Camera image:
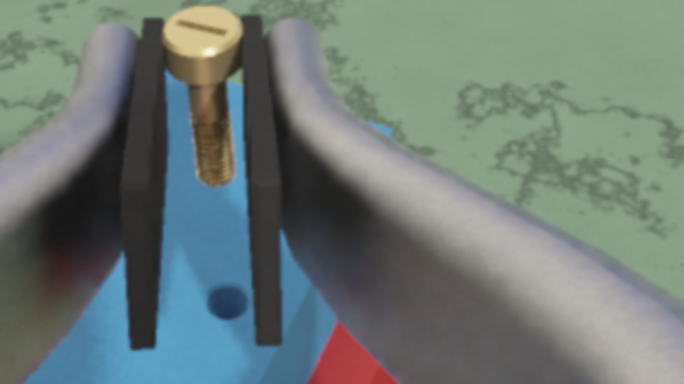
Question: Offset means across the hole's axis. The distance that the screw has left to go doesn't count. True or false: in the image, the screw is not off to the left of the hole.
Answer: False
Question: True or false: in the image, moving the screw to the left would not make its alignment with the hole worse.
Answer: False
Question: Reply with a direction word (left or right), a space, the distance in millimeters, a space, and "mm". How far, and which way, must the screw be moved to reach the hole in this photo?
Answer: right 1 mm
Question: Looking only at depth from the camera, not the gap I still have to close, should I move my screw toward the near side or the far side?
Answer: Toward the far side.
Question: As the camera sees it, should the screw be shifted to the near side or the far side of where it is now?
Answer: the far side
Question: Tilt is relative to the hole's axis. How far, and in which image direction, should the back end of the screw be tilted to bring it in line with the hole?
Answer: 3° to the right
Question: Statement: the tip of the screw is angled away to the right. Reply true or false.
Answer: true
